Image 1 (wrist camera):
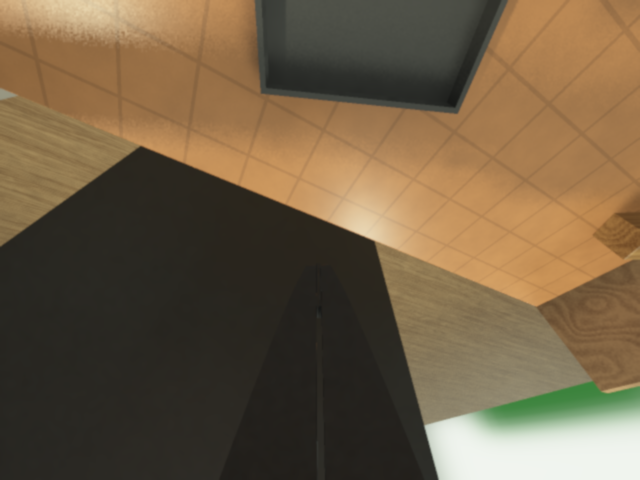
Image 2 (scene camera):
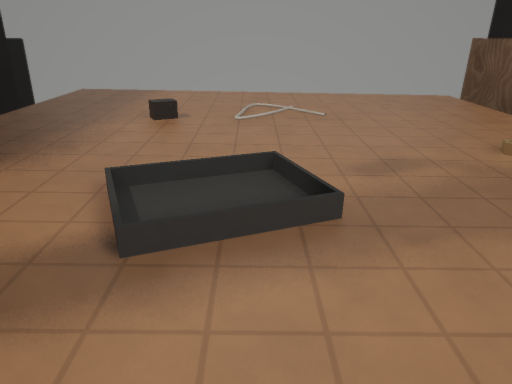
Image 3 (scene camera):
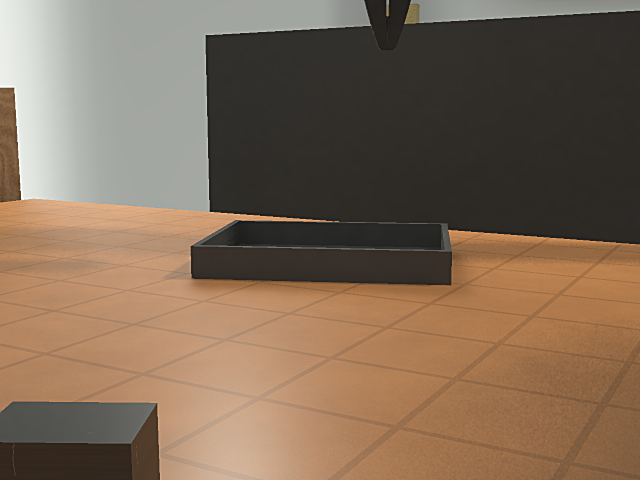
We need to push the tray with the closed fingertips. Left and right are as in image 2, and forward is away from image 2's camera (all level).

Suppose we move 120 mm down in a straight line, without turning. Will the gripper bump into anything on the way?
No.
